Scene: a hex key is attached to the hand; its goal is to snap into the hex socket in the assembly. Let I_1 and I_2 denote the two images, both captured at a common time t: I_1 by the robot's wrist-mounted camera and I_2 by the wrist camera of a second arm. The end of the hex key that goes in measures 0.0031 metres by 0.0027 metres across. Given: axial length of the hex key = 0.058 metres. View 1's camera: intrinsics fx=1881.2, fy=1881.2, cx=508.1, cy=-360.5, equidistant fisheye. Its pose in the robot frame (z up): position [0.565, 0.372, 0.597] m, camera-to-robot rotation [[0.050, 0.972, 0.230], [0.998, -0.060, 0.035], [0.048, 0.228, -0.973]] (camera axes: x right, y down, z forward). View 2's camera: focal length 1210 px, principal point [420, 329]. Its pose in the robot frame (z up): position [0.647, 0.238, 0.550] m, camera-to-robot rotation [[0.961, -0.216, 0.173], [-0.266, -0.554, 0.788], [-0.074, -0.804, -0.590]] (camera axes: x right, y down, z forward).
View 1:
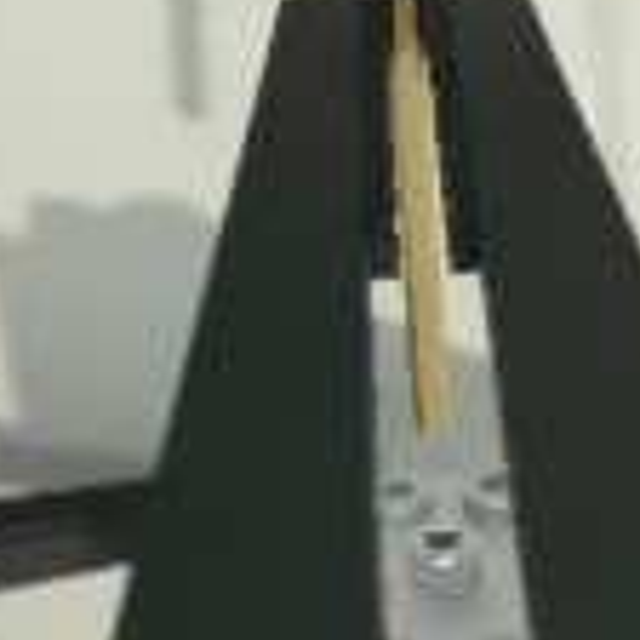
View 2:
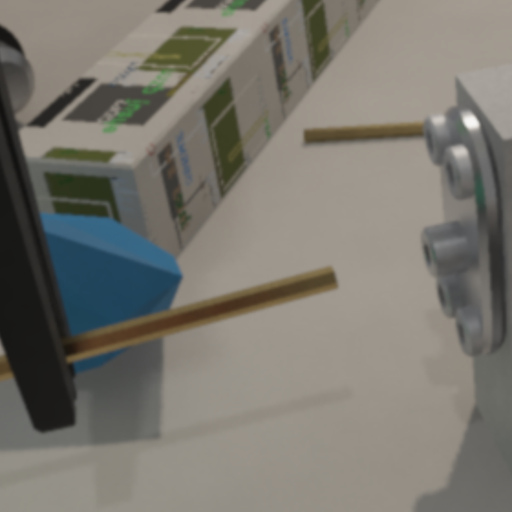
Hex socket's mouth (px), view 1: [442, 537]
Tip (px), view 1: [432, 428]
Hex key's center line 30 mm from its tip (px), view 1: [410, 116]
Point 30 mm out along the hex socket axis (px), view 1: [418, 262]
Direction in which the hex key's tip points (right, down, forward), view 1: [0.04, 0.99, 0.16]
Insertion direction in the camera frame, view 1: [0.05, 0.97, 0.23]
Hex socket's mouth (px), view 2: [427, 253]
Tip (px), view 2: [335, 276]
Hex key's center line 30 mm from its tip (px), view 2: [104, 340]
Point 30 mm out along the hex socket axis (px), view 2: [197, 302]
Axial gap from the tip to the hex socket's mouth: 1.2 cm
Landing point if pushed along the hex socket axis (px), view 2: [427, 257]
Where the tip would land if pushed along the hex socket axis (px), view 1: [442, 534]

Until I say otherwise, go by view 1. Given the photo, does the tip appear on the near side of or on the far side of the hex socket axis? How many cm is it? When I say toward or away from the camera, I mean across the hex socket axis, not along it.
Far side, 0.1 cm

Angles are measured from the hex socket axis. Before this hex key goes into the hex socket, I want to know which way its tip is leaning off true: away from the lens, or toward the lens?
Toward the lens

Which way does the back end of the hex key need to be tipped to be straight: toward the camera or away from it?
The back end needs to be tipped toward the camera.

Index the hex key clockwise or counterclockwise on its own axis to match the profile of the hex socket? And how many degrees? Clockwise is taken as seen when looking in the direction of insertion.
Hard to tell from this view: probably between 9.0° clockwise and 24.0° counterclockwise. I'd look again from closer, or from another side.

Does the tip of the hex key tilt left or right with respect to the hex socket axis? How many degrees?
Left, 0.8°
